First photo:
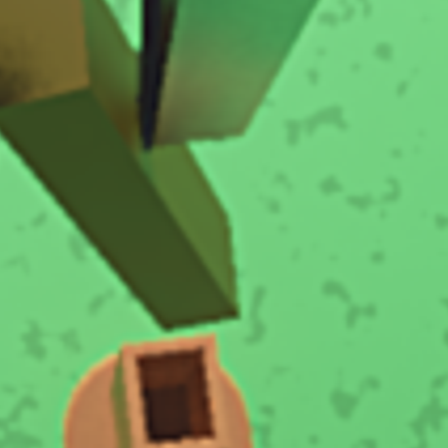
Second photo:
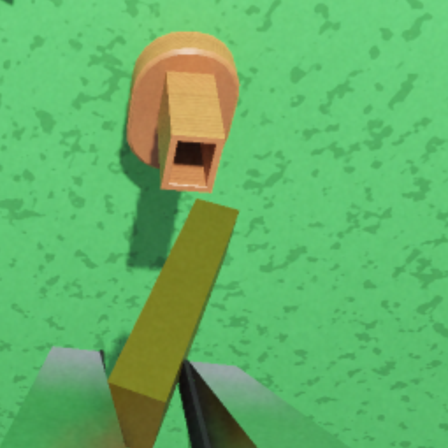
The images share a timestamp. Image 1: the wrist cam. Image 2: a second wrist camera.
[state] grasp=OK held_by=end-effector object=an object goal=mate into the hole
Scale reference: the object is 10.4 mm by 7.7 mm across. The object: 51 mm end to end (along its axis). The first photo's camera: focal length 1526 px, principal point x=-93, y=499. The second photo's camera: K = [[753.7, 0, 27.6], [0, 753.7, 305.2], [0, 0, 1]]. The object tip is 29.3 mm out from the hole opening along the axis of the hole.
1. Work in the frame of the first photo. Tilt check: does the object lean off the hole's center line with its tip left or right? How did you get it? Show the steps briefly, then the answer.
Tip at x=196, y=275
50 mm back along its center line: x=33, y=36
If it were straight, that would be at x=276, y=70
The difference has a component of 238.9 px left
At about 15.08 px/mm, that's 238.9 / 15.08 = 15.8 mm
Its back end leans asin(15.8 / 50) = 18° that way, so its tip points right
Final answer: Right

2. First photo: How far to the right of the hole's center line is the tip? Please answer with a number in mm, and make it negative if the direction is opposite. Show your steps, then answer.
Tip at x=196, y=275, hole at x=175, y=396
Gap along the axis ≈ 29.3 mm
Pushed straight in, it lands at x=170, y=343
Its miss has a component of 3.4 px left
Scale that way ≈ 8.67 px/mm
Offset = 3.4 / 8.67 = 0.4 mm
Final answer: -0.4

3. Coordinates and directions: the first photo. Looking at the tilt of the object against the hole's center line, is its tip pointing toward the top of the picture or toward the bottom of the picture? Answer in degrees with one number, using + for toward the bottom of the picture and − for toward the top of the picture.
5

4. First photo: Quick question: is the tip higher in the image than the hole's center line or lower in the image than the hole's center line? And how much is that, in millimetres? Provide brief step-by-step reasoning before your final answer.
Tip at x=196, y=275, hole at x=175, y=396
Gap along the axis ≈ 29.3 mm
Pushed straight in, it lands at x=170, y=343
Its miss has a component of 53.8 px toward the top of the picture
Scale that way ≈ 8.5 px/mm
Offset = 53.8 / 8.5 = 6.3 mm
Final answer: Higher, 6.3 mm

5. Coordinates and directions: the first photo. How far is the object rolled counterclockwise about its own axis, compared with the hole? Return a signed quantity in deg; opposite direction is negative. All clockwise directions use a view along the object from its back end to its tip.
-1

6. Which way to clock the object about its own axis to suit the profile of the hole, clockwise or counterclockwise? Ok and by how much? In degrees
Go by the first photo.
Counterclockwise, 1 degree

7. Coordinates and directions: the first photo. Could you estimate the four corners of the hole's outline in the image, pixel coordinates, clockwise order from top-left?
x=135, y=355, x=204, y=347, x=215, y=438, x=146, y=446

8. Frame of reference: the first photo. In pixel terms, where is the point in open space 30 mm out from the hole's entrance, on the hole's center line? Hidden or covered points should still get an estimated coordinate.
x=203, y=338

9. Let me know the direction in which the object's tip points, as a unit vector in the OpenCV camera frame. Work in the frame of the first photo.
[0.39, 0.19, 0.90]

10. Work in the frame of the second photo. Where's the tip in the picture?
x=210, y=228

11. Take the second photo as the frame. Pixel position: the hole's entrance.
x=192, y=164

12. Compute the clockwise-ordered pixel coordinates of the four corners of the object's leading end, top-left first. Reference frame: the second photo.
x=196, y=198, x=239, y=210, x=224, y=258, x=183, y=246

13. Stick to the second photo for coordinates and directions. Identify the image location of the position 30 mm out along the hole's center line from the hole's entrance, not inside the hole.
x=202, y=258

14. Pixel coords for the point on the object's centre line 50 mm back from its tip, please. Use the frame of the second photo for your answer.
x=131, y=414

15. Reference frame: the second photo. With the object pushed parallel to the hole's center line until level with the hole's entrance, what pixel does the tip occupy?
x=199, y=139
